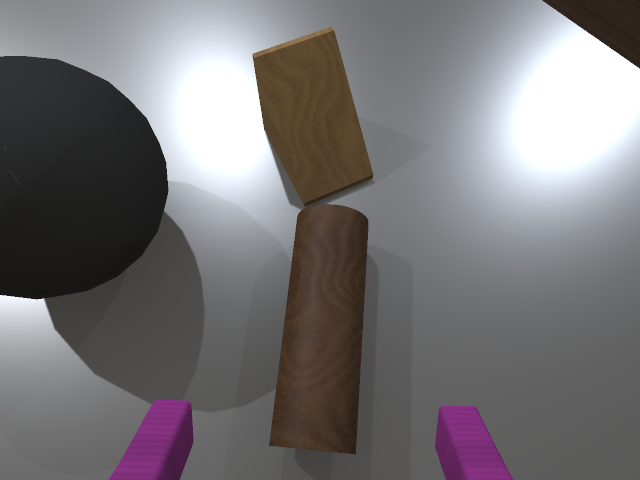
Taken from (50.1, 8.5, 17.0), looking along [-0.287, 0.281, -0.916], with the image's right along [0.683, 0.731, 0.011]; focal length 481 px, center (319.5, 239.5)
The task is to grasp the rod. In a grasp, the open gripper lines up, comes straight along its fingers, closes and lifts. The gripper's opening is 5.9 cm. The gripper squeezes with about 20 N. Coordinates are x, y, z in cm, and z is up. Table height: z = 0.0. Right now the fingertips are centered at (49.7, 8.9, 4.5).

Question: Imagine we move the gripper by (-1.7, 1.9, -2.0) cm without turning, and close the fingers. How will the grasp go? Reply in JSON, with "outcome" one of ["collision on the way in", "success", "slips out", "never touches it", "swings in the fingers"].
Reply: {"outcome": "slips out"}
